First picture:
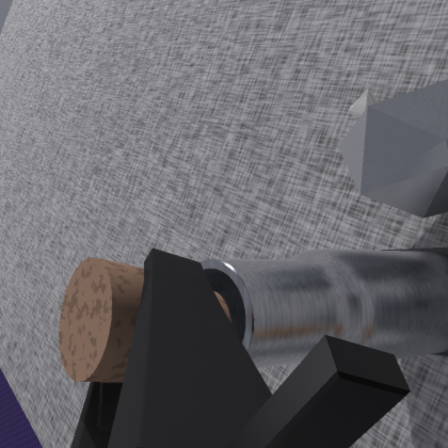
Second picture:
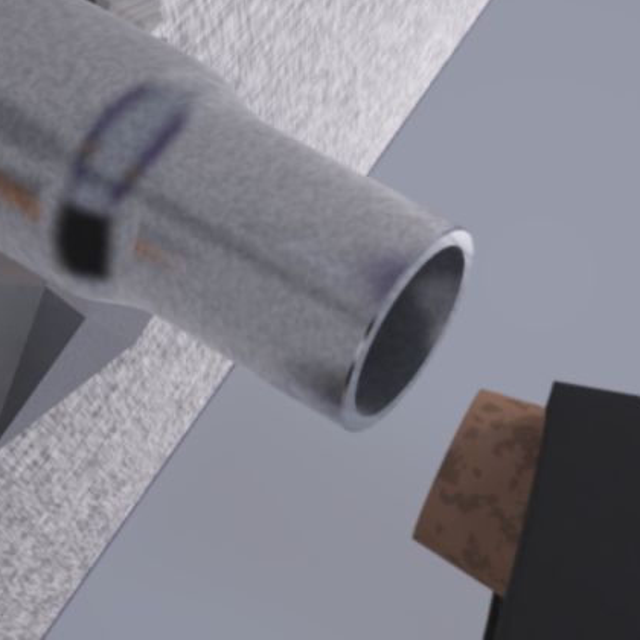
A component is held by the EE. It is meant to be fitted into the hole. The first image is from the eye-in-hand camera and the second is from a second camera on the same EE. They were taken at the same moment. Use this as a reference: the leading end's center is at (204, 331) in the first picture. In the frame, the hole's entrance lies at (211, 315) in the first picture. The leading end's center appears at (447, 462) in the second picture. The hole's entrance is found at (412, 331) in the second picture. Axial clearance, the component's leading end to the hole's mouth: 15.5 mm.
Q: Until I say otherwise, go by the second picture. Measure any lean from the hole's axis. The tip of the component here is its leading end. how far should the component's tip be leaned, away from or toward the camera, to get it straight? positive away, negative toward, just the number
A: +8°
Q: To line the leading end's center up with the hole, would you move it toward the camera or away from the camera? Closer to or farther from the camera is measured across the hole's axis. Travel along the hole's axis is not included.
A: away
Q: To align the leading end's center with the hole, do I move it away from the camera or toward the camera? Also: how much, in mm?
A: 2 mm away
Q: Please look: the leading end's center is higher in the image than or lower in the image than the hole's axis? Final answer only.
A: lower
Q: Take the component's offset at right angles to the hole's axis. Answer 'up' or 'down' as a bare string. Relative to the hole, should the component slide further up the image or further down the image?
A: up
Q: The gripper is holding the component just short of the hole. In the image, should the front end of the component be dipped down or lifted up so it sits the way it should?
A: up
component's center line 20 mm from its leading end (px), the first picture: (143, 324)
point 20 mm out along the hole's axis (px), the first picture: (161, 318)
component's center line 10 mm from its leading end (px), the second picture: (510, 491)
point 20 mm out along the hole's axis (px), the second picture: (524, 394)
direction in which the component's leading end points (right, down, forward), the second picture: [-0.91, -0.41, 0.06]
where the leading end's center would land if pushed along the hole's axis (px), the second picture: (360, 410)
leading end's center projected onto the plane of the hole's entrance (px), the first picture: (244, 328)
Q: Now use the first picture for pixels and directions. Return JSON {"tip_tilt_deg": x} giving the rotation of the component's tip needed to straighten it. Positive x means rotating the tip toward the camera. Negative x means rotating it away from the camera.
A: {"tip_tilt_deg": -4}
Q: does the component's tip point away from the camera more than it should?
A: no
